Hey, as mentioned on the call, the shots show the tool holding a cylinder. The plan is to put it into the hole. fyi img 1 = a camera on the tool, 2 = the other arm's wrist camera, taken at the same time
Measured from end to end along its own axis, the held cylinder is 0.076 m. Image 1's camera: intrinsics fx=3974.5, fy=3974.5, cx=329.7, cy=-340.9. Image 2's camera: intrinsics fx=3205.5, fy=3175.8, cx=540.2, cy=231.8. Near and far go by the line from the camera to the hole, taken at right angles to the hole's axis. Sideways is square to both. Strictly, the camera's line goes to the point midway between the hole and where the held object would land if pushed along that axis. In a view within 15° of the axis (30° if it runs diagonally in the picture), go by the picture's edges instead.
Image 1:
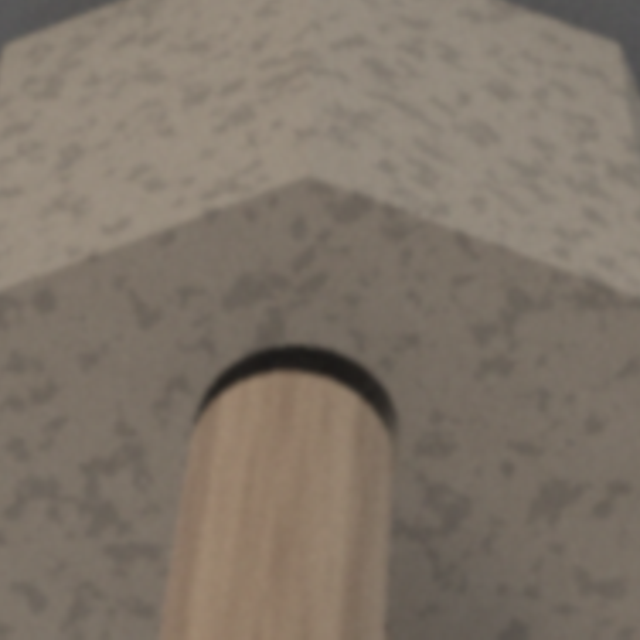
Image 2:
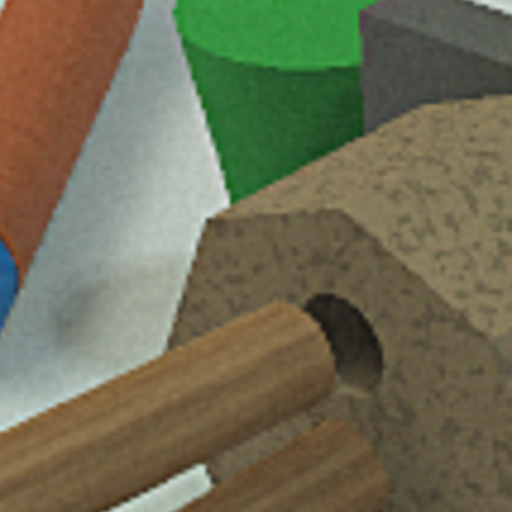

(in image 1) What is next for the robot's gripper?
Swing the cylinder's rear end 3 degrees right, pivoting on its leading end. Shift the cylinder 1.7 mm away from the camera. Then slide it straight in.
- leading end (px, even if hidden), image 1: [292, 455]
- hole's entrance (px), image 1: [296, 435]
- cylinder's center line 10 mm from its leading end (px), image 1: [280, 564]
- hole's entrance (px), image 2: [341, 345]
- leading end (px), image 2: [302, 349]
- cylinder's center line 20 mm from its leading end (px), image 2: [130, 434]
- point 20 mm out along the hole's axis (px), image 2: [180, 439]
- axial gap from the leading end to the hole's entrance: 4.7 mm
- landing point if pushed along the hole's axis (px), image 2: [339, 328]
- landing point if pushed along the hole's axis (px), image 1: [293, 405]
